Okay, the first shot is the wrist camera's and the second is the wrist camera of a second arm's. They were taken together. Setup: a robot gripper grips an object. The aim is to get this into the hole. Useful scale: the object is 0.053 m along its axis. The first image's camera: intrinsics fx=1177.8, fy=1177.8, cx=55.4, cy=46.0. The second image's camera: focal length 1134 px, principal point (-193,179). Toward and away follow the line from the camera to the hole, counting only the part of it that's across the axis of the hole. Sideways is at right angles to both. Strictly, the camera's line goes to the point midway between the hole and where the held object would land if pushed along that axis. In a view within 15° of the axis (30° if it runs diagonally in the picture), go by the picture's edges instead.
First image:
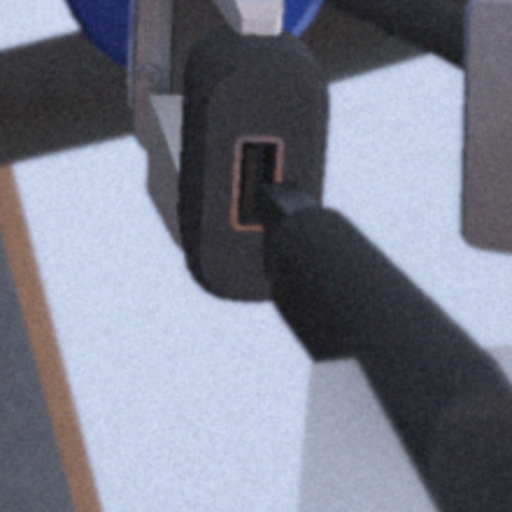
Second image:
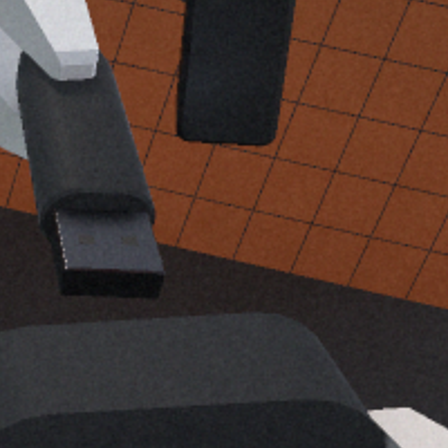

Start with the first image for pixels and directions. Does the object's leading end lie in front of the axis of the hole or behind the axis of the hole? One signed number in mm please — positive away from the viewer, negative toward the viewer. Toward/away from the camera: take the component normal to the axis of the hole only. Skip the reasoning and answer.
-2.1
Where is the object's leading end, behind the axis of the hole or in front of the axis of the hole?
In front
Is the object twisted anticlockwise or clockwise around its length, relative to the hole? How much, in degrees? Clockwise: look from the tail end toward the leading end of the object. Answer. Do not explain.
5° anticlockwise
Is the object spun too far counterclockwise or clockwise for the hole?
Counterclockwise
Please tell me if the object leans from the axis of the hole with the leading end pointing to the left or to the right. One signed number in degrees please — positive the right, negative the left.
-10
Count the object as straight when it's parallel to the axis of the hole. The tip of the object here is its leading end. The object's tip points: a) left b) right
a
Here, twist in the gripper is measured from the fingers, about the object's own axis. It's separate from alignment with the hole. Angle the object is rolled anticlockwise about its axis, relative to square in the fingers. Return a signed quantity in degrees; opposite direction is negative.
0
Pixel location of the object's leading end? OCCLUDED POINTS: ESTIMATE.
(278,227)
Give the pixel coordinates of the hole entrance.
(256,184)
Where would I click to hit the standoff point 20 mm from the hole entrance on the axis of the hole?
(277,245)
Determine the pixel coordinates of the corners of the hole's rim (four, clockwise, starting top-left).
(241,141), (278,141), (272,226), (236,225)
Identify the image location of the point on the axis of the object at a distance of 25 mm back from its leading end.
(354,314)
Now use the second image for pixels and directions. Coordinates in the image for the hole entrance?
(132,385)
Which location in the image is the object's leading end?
(112,284)
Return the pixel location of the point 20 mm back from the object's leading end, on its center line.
(88,185)
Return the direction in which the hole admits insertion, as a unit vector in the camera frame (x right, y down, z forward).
[-0.01, 0.45, -0.89]
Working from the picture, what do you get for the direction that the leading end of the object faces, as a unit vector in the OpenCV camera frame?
[-0.06, 0.59, -0.80]
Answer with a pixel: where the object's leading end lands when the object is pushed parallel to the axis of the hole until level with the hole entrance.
(154,383)
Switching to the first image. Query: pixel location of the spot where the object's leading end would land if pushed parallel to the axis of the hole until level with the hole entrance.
(258,168)
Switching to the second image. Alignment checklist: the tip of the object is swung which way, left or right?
left
